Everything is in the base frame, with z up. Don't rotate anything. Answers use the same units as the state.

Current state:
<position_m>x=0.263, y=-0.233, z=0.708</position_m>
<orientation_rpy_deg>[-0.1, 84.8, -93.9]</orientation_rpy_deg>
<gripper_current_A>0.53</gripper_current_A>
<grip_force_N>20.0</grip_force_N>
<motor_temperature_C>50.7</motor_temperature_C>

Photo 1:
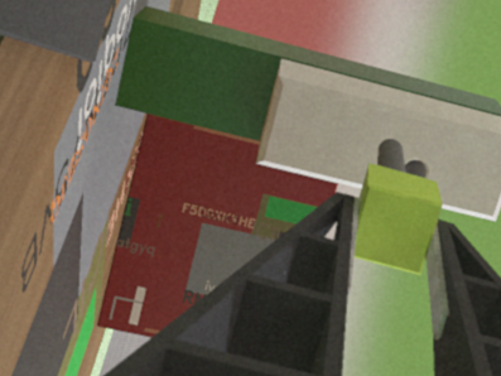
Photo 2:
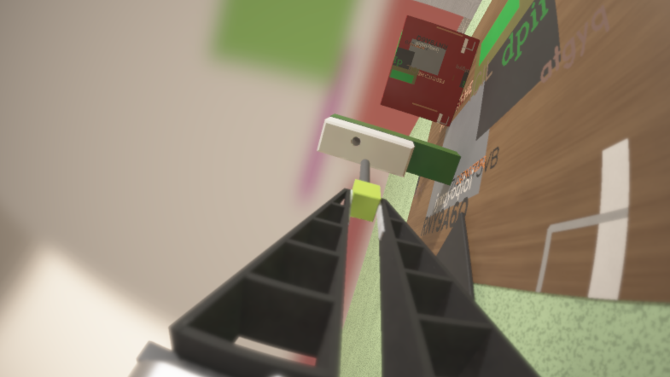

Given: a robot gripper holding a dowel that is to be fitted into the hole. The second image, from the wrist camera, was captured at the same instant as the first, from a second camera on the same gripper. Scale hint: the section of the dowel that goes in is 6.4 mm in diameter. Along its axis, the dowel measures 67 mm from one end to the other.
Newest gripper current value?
0.53 A
